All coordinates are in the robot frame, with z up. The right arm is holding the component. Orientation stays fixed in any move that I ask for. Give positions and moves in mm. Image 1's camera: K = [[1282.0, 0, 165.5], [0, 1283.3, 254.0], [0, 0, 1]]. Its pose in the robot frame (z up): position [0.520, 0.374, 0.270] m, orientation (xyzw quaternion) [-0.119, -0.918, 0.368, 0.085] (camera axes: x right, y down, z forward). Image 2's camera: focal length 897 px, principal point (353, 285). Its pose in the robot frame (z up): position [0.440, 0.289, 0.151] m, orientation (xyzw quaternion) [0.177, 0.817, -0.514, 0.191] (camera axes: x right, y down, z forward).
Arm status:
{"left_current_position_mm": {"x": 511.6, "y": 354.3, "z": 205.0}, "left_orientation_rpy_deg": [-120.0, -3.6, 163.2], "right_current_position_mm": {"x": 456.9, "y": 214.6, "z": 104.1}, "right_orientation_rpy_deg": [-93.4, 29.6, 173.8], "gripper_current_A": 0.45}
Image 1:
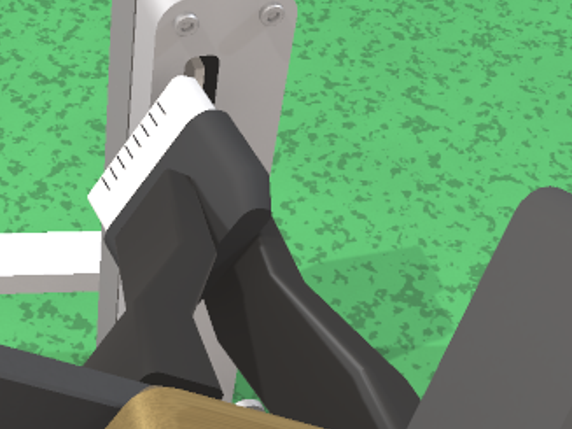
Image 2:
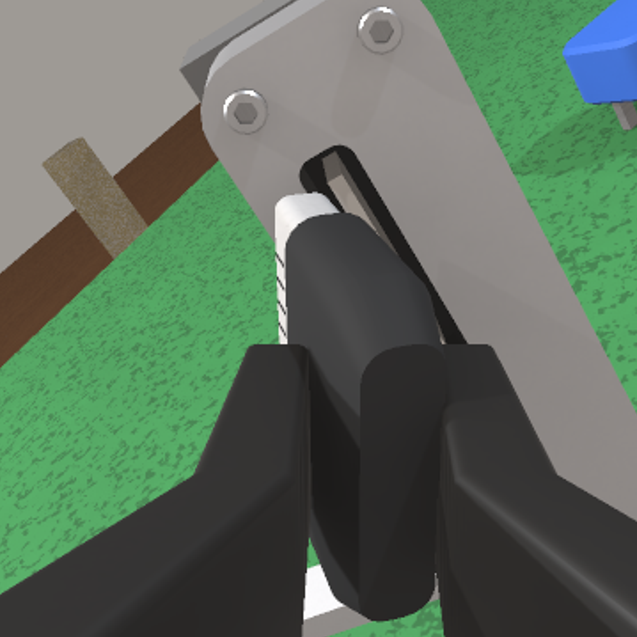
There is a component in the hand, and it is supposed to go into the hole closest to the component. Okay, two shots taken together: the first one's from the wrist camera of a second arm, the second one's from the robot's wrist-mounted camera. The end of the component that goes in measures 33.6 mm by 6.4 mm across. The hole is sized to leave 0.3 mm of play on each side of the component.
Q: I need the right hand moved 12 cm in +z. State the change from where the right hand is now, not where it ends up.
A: {"x": 0.0, "y": 0.0, "z": 120.0}
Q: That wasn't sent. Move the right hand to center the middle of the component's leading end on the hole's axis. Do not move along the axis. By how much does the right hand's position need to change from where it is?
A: {"x": -12.0, "y": 0.0, "z": -0.4}
